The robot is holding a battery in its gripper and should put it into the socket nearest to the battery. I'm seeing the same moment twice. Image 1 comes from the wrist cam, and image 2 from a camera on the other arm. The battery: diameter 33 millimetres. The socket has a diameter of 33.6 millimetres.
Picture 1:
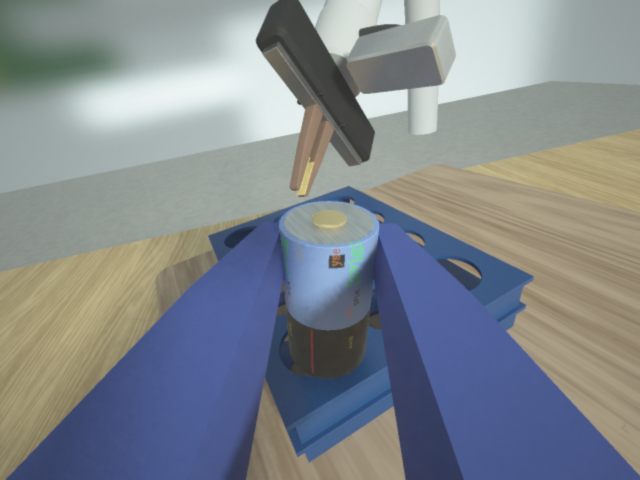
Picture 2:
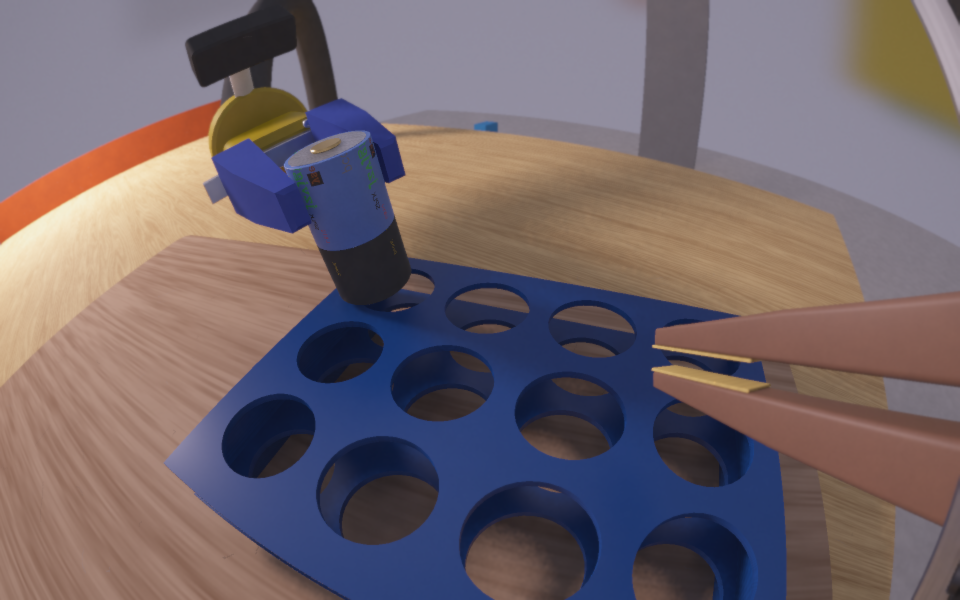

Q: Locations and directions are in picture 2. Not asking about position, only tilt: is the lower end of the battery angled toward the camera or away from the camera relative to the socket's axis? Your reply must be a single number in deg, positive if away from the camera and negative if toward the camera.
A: +4

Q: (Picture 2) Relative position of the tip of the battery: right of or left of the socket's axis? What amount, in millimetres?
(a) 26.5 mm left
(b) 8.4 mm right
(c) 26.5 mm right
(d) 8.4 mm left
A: d

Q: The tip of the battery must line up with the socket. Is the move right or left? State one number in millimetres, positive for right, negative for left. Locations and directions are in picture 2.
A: +8.4

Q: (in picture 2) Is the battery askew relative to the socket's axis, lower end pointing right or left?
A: right

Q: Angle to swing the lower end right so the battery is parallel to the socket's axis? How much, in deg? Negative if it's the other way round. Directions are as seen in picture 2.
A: -8
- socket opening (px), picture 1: (314, 343)
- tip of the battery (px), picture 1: (327, 344)
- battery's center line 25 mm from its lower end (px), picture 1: (327, 301)
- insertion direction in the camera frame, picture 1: [0.16, 0.84, 0.52]
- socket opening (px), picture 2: (396, 288)
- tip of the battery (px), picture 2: (374, 279)
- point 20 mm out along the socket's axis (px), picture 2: (388, 247)
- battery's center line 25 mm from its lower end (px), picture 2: (355, 230)
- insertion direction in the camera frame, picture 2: [0.04, 0.81, 0.58]
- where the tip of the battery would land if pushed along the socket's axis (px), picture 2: (376, 289)
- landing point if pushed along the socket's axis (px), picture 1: (328, 352)
